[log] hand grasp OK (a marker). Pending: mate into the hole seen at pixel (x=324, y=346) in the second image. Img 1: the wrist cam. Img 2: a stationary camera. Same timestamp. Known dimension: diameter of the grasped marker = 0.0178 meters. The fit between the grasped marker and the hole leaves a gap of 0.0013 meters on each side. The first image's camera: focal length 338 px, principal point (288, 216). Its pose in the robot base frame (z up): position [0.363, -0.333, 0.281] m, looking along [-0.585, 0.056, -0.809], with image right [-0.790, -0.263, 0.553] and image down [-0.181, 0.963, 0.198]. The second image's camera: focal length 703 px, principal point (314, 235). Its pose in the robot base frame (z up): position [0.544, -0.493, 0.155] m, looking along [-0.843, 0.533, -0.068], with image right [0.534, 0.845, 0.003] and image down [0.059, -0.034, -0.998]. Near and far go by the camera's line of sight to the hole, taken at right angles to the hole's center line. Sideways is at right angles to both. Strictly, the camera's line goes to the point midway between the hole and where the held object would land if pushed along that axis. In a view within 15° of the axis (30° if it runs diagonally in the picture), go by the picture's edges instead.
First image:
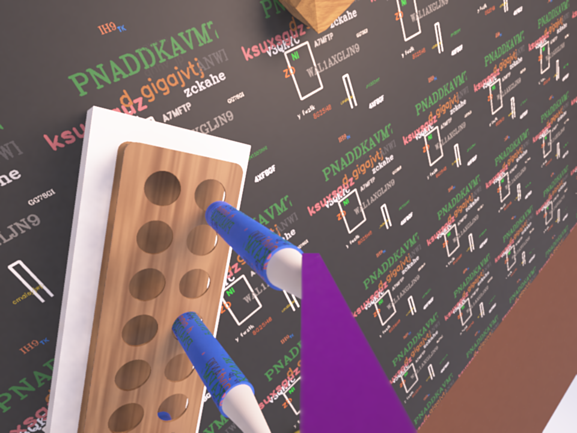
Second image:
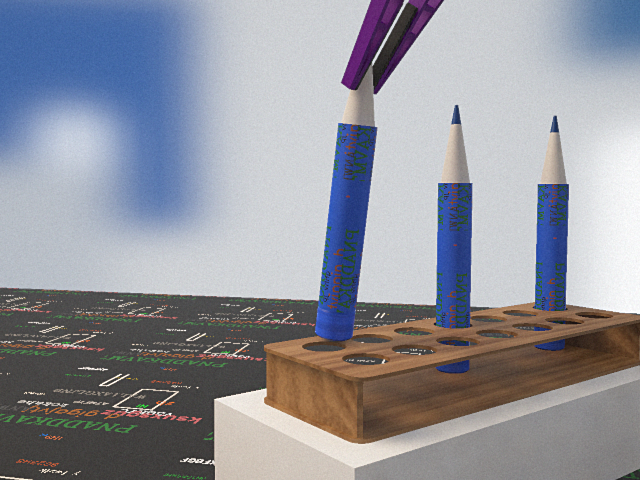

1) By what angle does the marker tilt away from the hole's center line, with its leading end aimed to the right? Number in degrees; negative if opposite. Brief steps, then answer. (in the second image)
Leading end at (333, 335)
50 mm back along its center line: (345, 231)
If it were straight, that would be at (334, 229)
The difference has a component of 11.4 px to the right
At about 2.16 px/mm, that's 11.4 / 2.16 = 5.3 mm
Its rear end leans asin(5.3 / 50) = 6° that way, so its leading end points to the left
Answer: -6
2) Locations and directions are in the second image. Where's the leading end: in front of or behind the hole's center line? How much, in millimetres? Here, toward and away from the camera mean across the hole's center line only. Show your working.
The second image: leading end at (333, 335), hole at (324, 346)
The first image: leading end at (219, 214), hole at (210, 195)
Let g be the gap along the axis, d the offset away from the second image's camera, and s the offset to the right in the second image
s ≈ 4.4 mm
In the second image it looks 5.1 mm out along the axis: 0.97 g + 0.22 d = 5.1
In the first image it looks 9.3 mm out along the axis: 0.38 g + 0.83 d - 0.39 s = 9.3
Solving: g = 2.5 mm, d = 12.1 mm
Answer: 12.1 mm behind
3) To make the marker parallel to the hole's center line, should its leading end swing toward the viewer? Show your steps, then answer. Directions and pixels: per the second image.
If it were straight, the marker would be seen about 78° from end-on
It's seen about 73° from end-on
Its rear end leans 78 - 73 = 5° toward the viewer, so its leading end points away from the viewer
Answer: yes
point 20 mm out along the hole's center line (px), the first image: (223, 200)
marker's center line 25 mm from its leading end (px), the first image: (230, 223)
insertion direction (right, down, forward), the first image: [-0.55, -0.20, 0.81]
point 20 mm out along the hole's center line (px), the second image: (324, 302)
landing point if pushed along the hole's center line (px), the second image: (333, 340)
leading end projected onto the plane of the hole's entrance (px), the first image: (217, 213)
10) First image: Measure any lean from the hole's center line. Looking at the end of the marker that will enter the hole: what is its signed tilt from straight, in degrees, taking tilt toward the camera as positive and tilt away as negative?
-7°
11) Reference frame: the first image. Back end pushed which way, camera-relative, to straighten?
Away from the camera.
